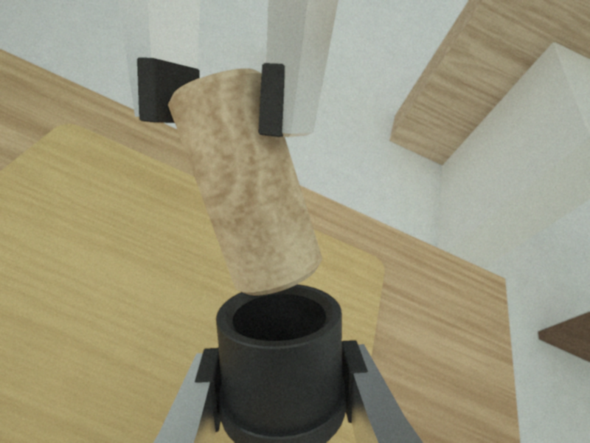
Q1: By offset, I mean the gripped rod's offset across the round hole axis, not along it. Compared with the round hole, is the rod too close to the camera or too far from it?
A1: Too far
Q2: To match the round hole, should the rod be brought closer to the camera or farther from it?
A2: Closer
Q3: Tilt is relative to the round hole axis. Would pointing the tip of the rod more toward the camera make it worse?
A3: Yes
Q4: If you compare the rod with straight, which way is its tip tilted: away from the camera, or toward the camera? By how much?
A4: Toward the camera, 5 degrees
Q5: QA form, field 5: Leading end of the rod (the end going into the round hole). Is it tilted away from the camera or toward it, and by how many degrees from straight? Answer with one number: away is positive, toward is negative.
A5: -5°
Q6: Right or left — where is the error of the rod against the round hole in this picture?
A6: Right
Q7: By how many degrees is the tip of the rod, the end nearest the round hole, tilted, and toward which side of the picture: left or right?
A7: 15° to the right
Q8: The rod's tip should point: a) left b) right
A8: a
